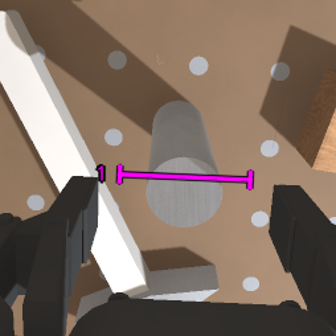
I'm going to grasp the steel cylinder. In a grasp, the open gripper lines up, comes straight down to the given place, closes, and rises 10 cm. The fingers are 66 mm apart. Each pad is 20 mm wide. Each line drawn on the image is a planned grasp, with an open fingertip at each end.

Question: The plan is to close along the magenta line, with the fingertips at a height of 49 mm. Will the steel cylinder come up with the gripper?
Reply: Yes
